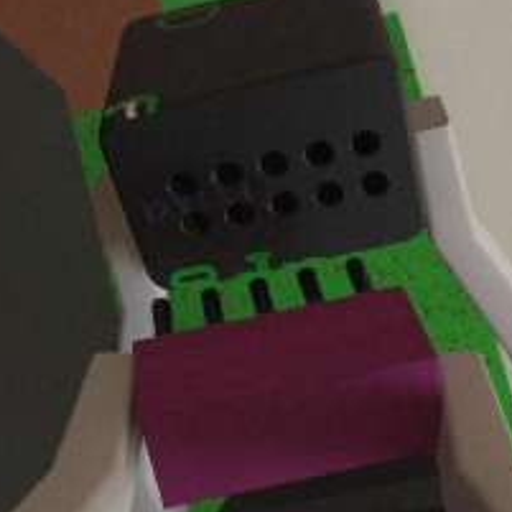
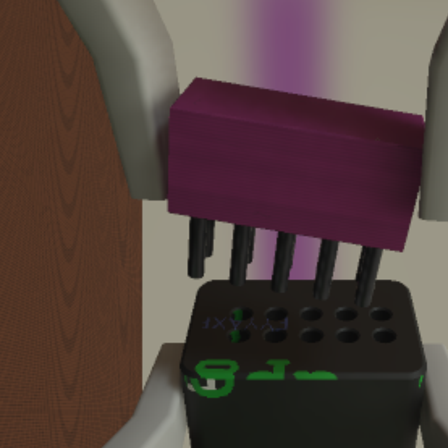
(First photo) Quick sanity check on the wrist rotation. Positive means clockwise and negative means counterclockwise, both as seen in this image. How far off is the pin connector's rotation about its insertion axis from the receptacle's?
5°
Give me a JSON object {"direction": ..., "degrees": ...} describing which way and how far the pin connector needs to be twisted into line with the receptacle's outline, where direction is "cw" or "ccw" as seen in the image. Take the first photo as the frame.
{"direction": "ccw", "degrees": 5}
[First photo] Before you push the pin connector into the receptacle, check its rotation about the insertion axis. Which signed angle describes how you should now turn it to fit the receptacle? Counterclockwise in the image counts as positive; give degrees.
+5°
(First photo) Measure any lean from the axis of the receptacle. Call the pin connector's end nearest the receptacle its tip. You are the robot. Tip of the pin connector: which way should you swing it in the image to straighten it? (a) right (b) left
a
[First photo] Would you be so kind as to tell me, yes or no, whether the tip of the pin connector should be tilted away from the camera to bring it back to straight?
No
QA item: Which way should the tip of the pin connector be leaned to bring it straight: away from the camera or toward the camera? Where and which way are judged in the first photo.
The tip should be leaned 2° toward the camera.
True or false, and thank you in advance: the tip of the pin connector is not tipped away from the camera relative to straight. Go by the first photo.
False
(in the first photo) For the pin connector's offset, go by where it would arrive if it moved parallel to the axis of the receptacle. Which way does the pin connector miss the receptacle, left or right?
left
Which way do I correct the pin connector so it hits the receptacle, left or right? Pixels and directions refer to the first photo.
right
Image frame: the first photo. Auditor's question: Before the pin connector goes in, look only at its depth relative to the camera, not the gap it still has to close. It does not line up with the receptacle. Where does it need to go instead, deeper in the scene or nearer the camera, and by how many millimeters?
Nearer the camera, 12 mm
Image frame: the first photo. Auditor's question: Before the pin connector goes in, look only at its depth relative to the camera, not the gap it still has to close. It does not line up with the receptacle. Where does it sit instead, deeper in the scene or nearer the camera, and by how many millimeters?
Deeper in the scene, 12 mm
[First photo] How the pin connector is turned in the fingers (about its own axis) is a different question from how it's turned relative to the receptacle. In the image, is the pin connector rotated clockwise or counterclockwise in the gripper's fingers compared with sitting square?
counterclockwise
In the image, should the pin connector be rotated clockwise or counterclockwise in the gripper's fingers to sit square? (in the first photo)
clockwise
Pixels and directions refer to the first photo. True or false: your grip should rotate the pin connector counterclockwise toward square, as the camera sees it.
False
